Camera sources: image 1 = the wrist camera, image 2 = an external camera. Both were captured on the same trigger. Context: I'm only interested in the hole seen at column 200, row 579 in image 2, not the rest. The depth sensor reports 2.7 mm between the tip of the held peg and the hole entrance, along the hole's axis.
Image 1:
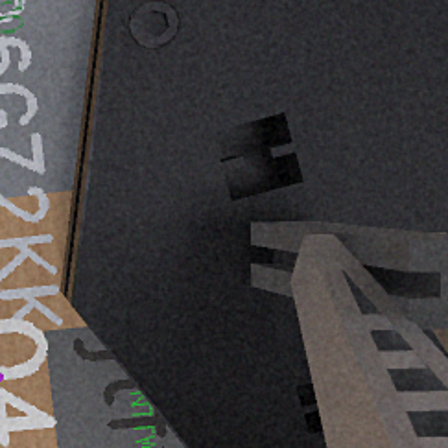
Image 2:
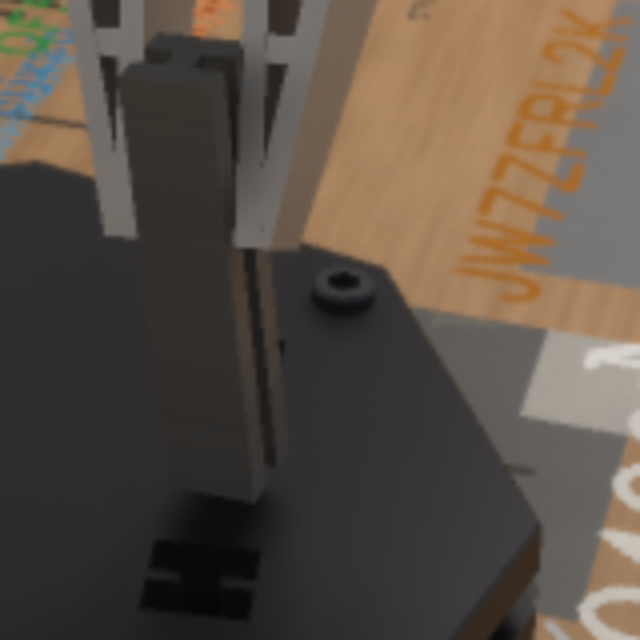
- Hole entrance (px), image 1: [257, 157]
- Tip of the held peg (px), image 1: [283, 253]
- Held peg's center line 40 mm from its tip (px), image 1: [433, 280]
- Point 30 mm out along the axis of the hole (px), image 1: [328, 159]
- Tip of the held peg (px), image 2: [229, 467]
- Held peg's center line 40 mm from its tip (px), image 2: [187, 99]
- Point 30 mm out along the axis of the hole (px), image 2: [199, 304]
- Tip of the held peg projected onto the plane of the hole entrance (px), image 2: [229, 489]
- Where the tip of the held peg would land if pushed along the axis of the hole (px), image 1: [277, 251]
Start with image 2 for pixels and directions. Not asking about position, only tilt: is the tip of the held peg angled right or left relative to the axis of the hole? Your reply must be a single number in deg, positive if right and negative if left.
5
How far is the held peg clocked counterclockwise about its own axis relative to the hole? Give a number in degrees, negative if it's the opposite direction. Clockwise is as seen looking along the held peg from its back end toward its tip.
-15
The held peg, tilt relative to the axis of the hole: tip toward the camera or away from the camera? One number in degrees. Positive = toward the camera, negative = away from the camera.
1
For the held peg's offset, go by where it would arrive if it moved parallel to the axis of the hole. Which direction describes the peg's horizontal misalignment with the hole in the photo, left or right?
Right
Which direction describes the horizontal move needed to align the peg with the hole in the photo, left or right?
Left
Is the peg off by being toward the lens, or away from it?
Away from the lens, 13.2 mm.
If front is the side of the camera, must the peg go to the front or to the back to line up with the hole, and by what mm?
To the front, 13.2 mm.
